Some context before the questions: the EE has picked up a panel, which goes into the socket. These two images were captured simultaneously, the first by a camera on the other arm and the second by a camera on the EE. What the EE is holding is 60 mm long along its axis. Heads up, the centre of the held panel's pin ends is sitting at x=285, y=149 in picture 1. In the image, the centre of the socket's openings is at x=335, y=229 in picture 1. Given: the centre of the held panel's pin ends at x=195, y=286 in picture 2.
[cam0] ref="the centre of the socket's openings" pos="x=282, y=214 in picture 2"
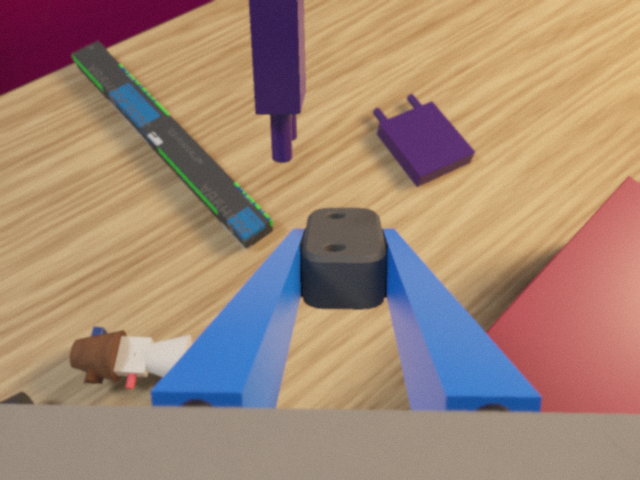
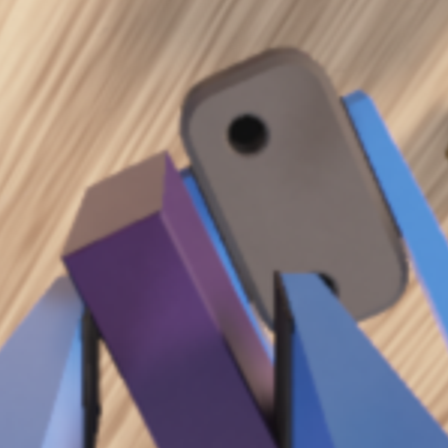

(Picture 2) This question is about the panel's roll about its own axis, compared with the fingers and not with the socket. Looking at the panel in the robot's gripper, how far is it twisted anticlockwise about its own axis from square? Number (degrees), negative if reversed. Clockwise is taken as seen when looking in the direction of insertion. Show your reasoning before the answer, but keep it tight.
Across its tip, its midline runs from x=177, y=294 to x=213, y=277
Square in the fingers, that would run from x=175, y=286 to x=215, y=285
So it's rolled about 25° anticlockwise
Answer: 25
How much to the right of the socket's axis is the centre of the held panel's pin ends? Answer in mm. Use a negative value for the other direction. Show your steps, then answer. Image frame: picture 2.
Tip at x=195, y=286, socket at x=282, y=214
Gap along the axis ≈ 24.7 mm
Pushed straight in, it lands at x=194, y=251
Its miss has a component of 87.2 px to the left
Scale that way ≈ 6.72 px/mm
Offset = 87.2 / 6.72 = 13.0 mm
Answer: -13.0
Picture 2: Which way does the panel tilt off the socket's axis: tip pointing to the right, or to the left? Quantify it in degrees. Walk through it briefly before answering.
Tip at x=195, y=286
50 mm back along its center line: x=198, y=385
If it were straight, that would be at x=198, y=385
The difference has a component of 0.0 px to the right
At about 9.5 px/mm, that's 0.0 / 9.5 = 0.0 mm
Its rear end leans asin(0.0 / 50) = 0° that way
Answer: 0°
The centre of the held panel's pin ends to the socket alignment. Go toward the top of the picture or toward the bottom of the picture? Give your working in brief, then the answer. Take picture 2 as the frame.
Tip at x=195, y=286, socket at x=282, y=214
Gap along the axis ≈ 24.7 mm
Pushed straight in, it lands at x=194, y=251
Its miss has a component of 37.0 px toward the bottom of the picture
Scale that way ≈ 6.61 px/mm
Offset = 37.0 / 6.61 = 5.6 mm
Answer: Up
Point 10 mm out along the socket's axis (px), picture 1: x=334, y=198
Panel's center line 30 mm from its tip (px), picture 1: x=281, y=38
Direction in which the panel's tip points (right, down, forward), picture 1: [0.01, 0.92, 0.38]
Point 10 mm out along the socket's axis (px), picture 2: x=286, y=226
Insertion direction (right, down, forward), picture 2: [0.03, -0.21, 0.98]
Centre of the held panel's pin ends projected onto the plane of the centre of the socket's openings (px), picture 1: x=288, y=229
